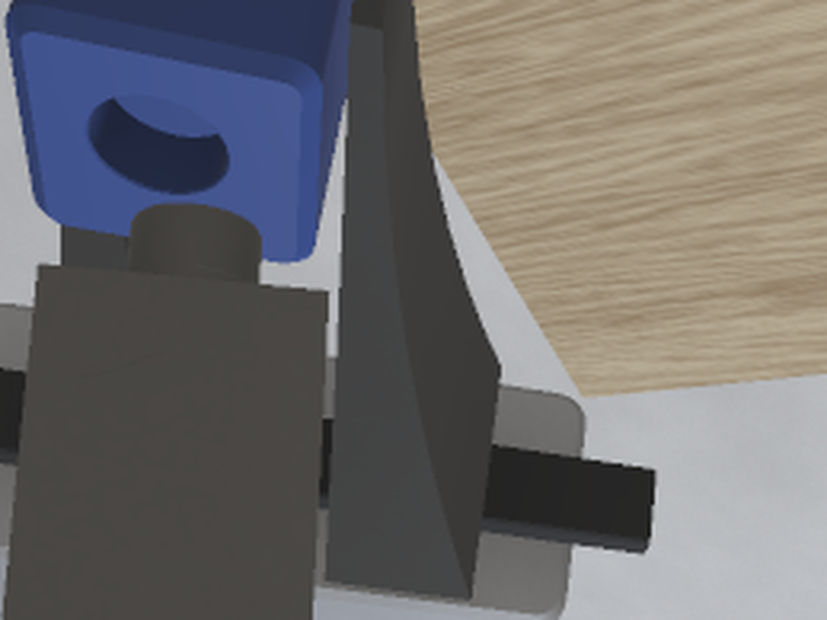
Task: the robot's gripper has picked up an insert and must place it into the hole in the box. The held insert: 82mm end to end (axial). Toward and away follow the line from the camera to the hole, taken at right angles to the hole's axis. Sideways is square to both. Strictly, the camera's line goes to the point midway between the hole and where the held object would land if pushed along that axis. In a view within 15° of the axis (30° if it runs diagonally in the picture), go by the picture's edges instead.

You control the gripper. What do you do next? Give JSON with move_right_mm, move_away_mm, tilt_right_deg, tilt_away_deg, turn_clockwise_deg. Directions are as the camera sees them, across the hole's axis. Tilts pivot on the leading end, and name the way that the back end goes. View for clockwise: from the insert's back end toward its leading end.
{"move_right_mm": -3.7, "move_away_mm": 4.1, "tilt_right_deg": -9, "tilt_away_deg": -15, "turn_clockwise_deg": 0}
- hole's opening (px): [157, 146]
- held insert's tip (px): [197, 228]
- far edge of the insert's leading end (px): [188, 250]
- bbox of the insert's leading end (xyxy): [134, 202, 258, 252]
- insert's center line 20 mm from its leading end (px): [175, 523]
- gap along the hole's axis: 9 mm
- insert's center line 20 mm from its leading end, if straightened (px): [132, 482]
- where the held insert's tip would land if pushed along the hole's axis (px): [224, 126]
